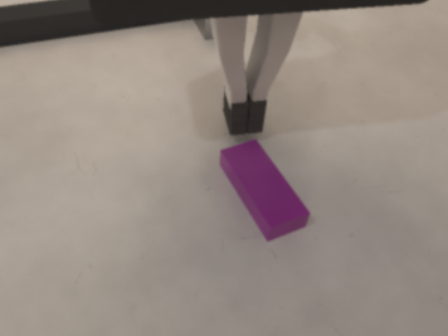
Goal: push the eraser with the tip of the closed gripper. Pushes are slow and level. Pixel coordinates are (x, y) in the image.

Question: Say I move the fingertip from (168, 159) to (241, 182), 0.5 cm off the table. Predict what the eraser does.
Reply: It slides, and turns clockwise by about 15° (seen from above).
